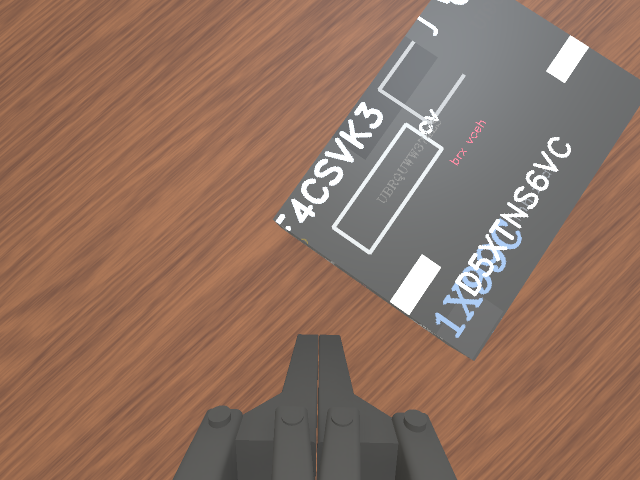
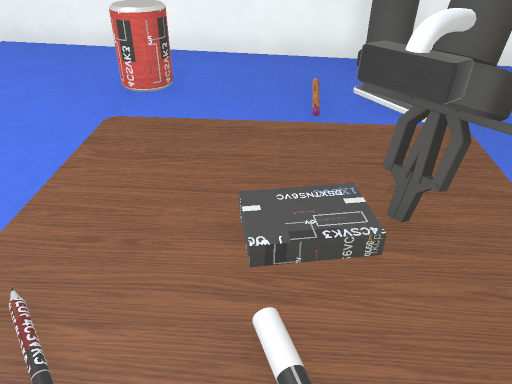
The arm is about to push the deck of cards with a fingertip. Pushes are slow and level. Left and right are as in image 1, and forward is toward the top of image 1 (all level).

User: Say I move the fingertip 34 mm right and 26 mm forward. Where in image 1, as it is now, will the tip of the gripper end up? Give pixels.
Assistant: (421, 273)

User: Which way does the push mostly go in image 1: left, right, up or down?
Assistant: right

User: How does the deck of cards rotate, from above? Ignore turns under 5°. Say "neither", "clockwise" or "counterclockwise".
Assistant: counterclockwise
